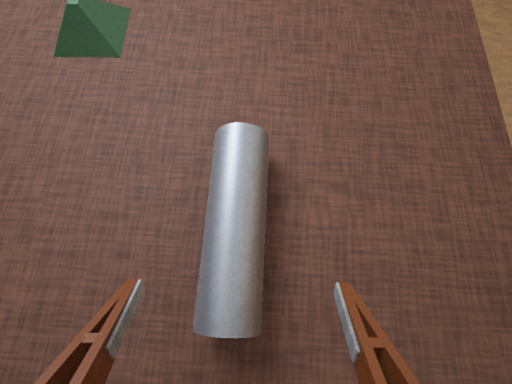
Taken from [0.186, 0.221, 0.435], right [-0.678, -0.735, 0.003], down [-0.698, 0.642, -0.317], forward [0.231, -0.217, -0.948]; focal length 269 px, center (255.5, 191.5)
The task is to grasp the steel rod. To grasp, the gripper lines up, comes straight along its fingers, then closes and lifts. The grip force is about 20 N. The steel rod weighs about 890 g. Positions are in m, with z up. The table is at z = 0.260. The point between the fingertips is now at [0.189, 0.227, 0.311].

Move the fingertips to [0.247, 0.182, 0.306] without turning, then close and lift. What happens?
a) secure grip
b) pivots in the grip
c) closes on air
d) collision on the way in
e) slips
c

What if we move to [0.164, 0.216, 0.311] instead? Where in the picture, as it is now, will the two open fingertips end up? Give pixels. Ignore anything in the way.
[200, 310] and [397, 314]

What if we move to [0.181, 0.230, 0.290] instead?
[165, 300] and [330, 303]
